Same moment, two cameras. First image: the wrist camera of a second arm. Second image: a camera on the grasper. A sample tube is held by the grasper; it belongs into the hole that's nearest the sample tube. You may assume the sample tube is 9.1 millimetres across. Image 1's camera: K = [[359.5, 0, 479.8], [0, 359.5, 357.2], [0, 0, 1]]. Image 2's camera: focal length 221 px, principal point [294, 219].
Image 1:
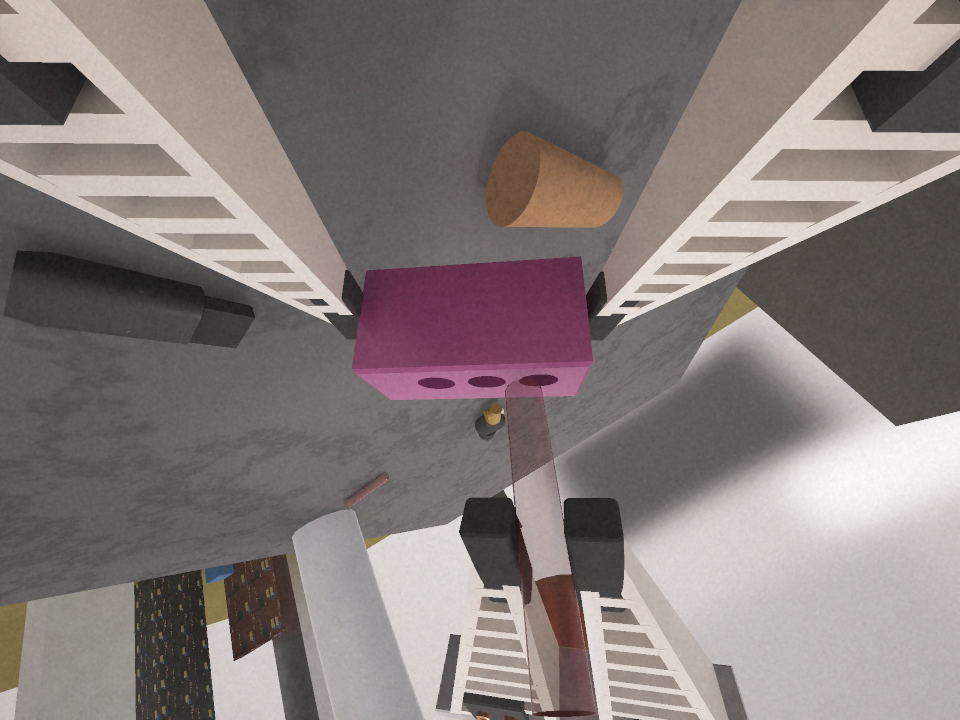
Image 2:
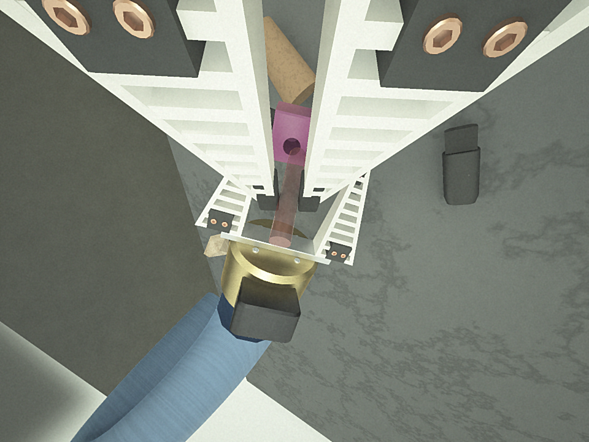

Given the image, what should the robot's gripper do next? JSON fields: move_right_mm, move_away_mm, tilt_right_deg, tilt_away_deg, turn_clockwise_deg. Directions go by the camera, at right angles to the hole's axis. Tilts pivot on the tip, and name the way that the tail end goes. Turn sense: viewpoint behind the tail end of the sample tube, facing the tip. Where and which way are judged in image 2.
{"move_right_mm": -3.5, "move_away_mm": -3.0, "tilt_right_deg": 8, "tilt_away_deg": -18, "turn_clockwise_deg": 0}
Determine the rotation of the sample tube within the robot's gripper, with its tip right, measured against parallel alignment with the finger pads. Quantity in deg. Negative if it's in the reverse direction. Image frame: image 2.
7
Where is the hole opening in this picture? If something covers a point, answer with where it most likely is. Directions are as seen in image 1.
[538, 380]
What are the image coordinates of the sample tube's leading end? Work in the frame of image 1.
[522, 388]
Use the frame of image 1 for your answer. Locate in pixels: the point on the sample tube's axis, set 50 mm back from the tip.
[555, 647]
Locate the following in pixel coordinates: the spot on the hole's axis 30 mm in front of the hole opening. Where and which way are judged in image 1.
[545, 508]
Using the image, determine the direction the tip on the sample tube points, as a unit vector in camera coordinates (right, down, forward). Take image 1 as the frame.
[-0.03, -0.76, 0.65]
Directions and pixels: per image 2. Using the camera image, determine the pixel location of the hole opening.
[291, 146]
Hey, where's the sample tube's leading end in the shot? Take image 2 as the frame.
[297, 153]
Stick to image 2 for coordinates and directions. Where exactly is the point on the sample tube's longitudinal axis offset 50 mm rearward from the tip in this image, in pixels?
[282, 227]
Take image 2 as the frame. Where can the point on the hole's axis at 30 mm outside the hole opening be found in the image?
[290, 168]
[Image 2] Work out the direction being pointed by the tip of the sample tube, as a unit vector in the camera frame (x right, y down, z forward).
[0.14, -0.80, 0.58]
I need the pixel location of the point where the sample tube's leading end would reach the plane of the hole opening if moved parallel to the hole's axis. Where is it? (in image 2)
[297, 152]
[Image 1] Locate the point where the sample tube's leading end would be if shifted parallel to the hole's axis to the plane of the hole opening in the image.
[522, 378]
